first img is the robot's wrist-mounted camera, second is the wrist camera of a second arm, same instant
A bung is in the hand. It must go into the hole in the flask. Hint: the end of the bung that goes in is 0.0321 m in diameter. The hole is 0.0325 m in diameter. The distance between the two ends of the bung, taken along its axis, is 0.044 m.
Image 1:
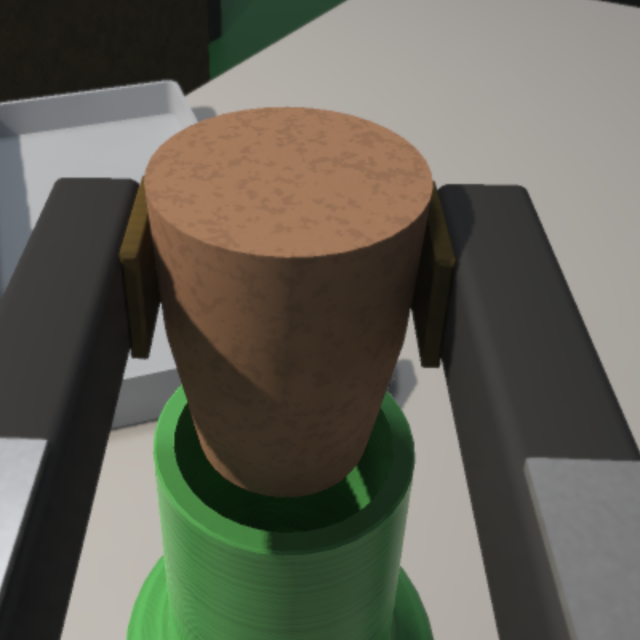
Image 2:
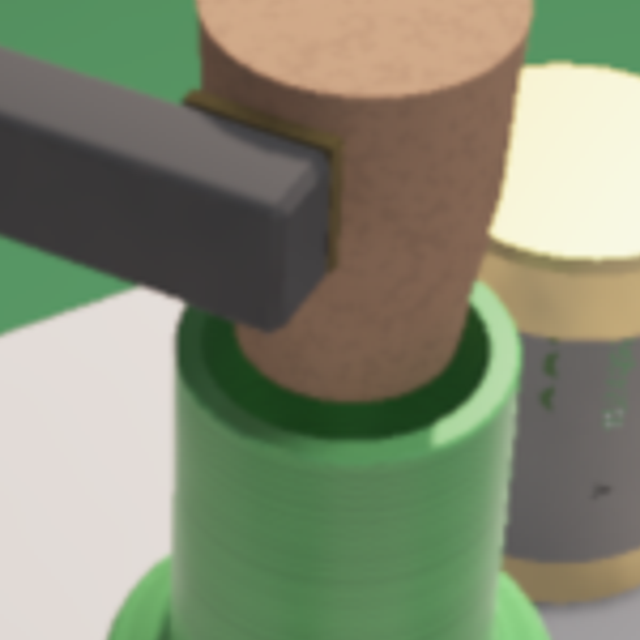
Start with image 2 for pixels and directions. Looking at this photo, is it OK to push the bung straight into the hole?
Yes. It's lined up and straight, so push it straight in.
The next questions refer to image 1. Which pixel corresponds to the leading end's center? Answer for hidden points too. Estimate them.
(282, 426)
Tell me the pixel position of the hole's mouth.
(283, 436)
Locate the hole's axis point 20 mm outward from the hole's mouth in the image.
(285, 335)
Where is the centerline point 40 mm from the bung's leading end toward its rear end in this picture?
(286, 198)
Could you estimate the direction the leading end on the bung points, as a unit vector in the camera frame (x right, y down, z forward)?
[0.02, 0.84, 0.54]
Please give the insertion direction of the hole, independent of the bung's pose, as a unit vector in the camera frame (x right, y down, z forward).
[0.02, 0.84, 0.54]
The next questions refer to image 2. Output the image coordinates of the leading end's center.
(347, 326)
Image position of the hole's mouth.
(346, 342)
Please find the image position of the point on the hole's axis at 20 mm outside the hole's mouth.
(353, 200)
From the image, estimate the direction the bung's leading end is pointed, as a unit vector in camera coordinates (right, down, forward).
[-0.01, 0.81, 0.58]
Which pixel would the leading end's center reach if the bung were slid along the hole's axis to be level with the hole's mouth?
(346, 341)
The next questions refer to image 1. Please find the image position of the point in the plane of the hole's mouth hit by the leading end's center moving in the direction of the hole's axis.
(282, 437)
